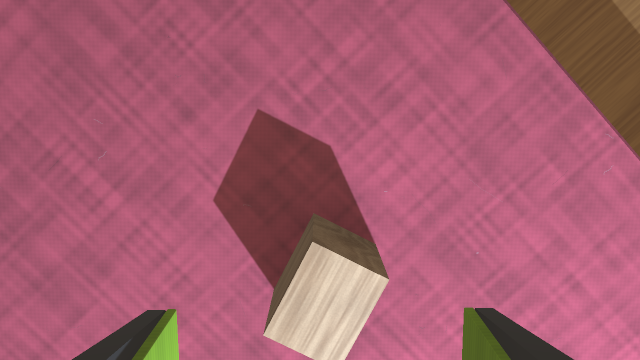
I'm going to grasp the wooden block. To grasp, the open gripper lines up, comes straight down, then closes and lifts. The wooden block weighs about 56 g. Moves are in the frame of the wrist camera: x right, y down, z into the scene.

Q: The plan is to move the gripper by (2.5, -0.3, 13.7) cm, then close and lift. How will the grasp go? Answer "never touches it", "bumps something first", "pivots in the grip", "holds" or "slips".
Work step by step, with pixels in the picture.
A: Open fingertips: (307, 247) and (434, 246)
Their height above the table: 2.2 cm
Way in: a finger hits the wooden block at (301, 286).
Answer: bumps something first

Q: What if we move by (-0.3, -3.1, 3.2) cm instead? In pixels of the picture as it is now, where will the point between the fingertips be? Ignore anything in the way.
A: (310, 196)

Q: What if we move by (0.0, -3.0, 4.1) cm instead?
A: (320, 198)
